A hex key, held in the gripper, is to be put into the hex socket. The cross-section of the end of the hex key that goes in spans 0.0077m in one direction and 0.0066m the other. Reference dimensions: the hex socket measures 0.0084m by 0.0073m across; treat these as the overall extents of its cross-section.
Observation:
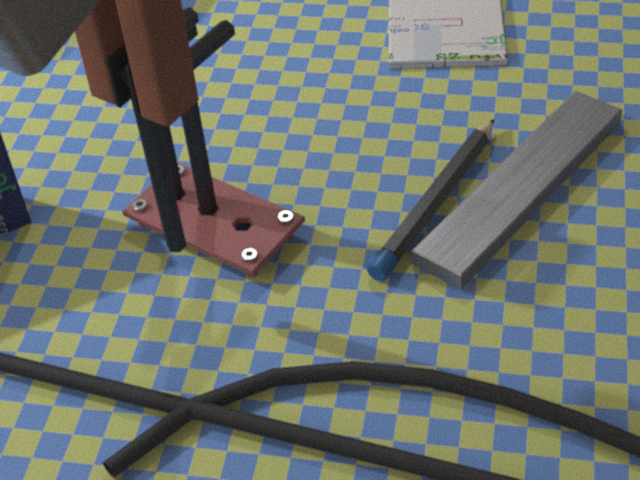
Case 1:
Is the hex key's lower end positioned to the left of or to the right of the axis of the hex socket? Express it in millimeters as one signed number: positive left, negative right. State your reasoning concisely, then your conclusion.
Lower end at [177, 246], hex socket at [242, 223]
Gap along the axis ≈ 19.4 mm
Pushed straight in, it lands at [185, 282]
Its miss has a component of 67.8 px left
Scale that way ≈ 2.55 px/mm
Offset = 67.8 / 2.55 = 26.6 mm
=> +26.6

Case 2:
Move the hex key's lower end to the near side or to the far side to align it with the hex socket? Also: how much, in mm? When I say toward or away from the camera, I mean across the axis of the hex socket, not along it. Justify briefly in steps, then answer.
Lower end at [177, 246], hex socket at [242, 223]
Gap along the axis ≈ 19.4 mm
Pushed straight in, it lands at [185, 282]
Its miss has a component of 46.3 px to the near side
Scale that way ≈ 1.79 px/mm
Offset = 46.3 / 1.79 = 25.9 mm
=> Far side, 25.9 mm

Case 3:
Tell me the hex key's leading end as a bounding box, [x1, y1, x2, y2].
[168, 241, 185, 252]

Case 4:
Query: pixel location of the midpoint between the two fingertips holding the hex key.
[144, 98]

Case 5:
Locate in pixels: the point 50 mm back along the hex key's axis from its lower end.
[152, 144]

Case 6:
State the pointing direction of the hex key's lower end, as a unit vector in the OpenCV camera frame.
[0.08, 0.71, 0.70]

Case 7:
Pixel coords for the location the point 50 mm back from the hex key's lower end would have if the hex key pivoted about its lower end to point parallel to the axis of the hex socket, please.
[154, 145]

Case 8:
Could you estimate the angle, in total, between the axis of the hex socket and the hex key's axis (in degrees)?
1 deg
